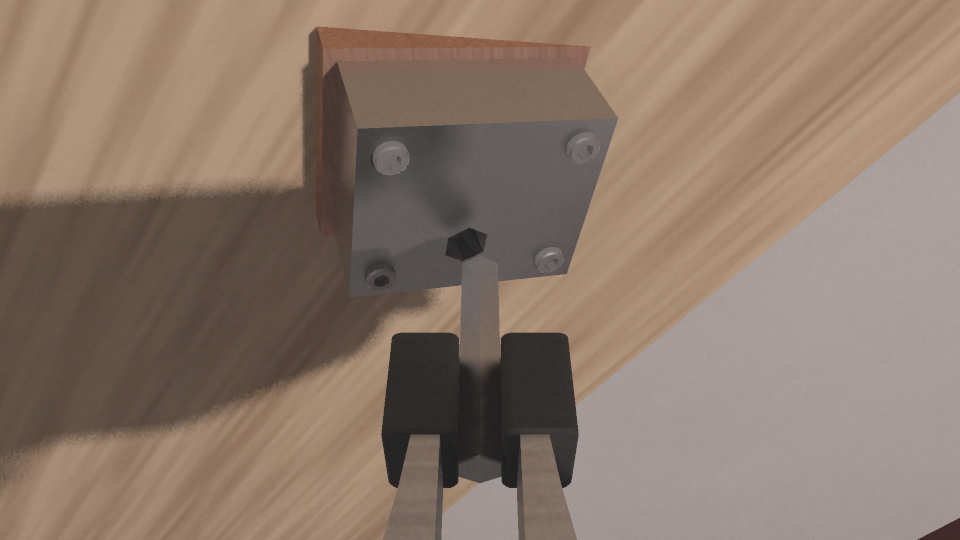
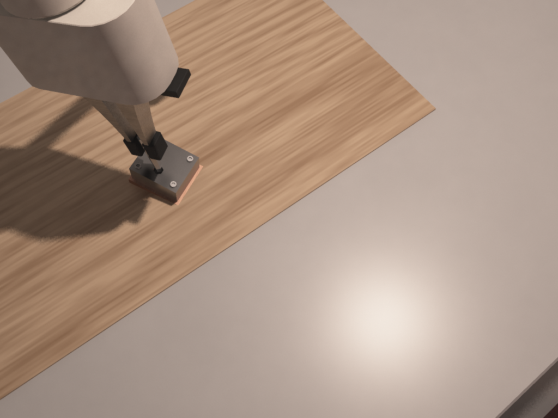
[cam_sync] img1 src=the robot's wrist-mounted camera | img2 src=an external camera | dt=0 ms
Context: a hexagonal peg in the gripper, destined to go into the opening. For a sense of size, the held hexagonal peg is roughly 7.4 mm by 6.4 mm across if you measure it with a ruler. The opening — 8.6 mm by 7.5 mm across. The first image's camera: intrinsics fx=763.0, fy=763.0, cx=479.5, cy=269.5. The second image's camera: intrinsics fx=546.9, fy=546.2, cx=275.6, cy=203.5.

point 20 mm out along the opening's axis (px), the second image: [156, 159]
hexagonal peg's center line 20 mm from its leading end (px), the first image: [480, 355]
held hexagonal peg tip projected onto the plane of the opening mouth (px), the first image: [469, 242]
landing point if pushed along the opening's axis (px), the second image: [159, 169]
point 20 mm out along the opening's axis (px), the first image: [498, 325]
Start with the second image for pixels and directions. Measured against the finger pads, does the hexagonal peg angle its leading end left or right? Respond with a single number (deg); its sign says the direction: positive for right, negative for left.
0.0
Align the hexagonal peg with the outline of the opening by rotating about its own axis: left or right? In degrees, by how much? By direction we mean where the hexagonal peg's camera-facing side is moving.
8.7 degrees left
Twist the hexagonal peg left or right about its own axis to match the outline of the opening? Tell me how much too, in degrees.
8.7 degrees left
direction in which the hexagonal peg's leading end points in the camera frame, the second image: [0.14, 0.49, 0.86]
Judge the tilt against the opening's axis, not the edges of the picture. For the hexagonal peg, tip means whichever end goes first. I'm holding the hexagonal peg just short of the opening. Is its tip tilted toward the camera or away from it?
Toward the camera.
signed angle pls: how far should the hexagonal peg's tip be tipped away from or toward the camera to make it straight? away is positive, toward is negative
+11.9°
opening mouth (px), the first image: [466, 245]
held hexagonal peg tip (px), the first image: [480, 270]
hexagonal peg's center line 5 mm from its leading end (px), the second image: [156, 162]
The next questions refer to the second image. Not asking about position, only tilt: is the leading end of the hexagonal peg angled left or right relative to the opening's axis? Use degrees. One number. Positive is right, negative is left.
11.9
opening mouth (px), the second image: [158, 169]
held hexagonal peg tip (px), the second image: [158, 165]
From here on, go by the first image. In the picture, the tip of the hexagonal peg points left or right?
right
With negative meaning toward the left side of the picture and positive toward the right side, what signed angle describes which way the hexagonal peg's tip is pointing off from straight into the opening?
+15.0°
